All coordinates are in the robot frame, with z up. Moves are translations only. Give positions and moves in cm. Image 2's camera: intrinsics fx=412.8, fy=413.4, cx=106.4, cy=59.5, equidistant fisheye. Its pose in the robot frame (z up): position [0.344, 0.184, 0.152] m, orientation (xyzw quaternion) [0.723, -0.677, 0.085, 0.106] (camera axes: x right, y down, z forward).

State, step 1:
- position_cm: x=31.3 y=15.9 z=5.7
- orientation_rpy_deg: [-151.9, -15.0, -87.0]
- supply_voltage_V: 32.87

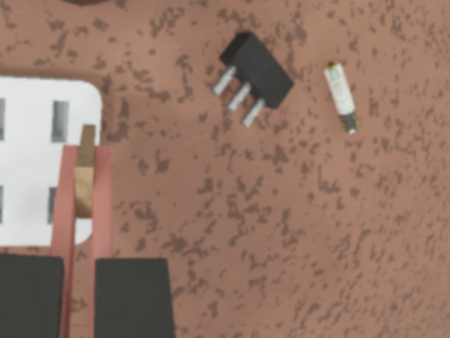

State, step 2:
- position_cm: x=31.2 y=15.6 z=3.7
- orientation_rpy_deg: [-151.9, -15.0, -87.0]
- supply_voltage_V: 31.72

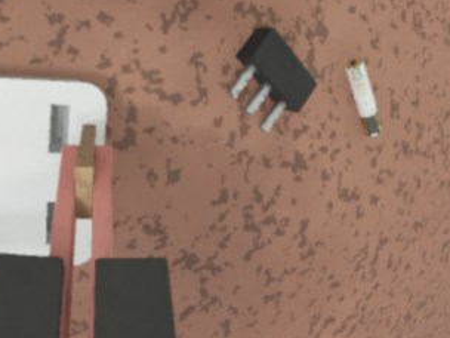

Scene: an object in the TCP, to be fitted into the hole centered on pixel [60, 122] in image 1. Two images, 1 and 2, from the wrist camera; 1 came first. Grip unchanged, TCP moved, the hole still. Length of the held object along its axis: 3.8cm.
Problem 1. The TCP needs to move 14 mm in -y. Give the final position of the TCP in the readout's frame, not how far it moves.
x=31.2 y=14.2 z=3.7
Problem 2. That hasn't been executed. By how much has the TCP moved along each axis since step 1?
x=-0.1 y=-0.3 z=-2.0
